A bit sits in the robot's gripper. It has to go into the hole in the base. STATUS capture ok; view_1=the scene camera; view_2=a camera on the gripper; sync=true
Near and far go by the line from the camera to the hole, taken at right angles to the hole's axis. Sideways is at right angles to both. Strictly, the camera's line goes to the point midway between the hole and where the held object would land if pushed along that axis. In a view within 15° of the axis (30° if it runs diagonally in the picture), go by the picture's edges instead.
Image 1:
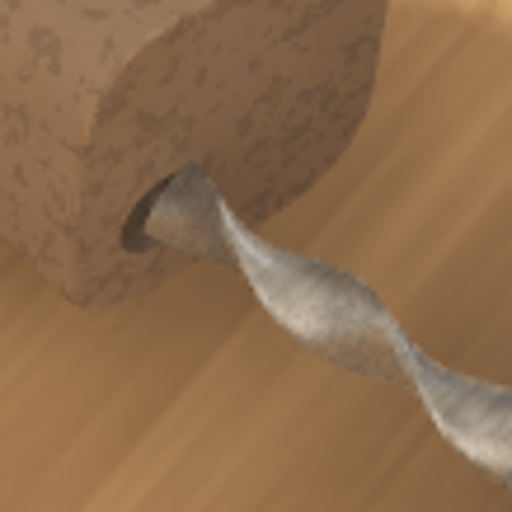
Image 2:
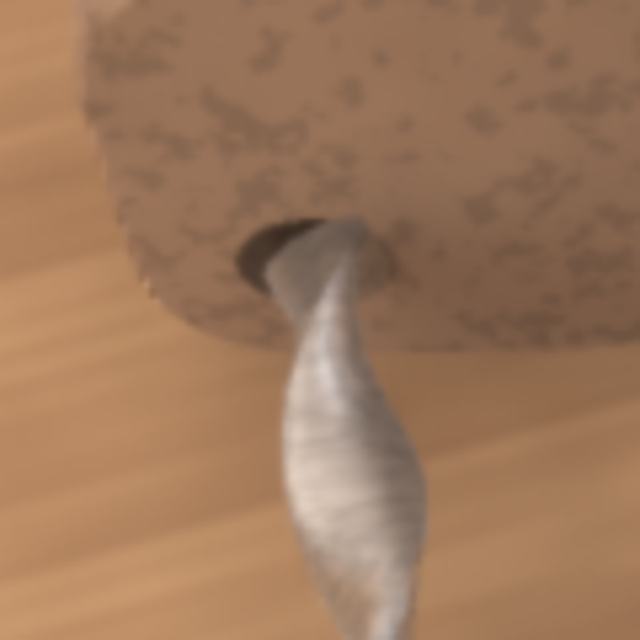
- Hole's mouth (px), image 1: (160, 213)
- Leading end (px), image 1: (168, 197)
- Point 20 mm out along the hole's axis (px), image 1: (290, 329)
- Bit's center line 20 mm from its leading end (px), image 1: (319, 303)
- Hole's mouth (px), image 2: (316, 264)
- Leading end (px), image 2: (314, 249)
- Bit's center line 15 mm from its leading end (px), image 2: (350, 459)
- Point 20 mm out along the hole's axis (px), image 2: (317, 540)
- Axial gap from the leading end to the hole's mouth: 1 mm
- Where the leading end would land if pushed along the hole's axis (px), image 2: (314, 239)
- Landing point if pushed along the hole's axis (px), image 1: (163, 192)
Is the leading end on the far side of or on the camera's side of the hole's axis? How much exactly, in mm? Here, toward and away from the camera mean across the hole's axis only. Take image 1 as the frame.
Camera's side, 3 mm
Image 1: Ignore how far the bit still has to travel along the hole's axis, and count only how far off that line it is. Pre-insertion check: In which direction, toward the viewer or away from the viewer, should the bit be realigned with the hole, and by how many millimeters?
Away from the viewer, 3 mm
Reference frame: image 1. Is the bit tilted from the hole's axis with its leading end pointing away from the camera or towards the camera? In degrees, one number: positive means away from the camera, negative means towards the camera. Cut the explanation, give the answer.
-6
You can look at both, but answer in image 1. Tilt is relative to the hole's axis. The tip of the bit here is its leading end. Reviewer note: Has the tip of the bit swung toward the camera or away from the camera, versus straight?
The tip has swung 6° toward the camera.
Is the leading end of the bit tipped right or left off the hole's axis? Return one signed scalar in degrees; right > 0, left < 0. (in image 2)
-9
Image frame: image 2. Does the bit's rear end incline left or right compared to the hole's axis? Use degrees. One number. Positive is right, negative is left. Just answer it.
9
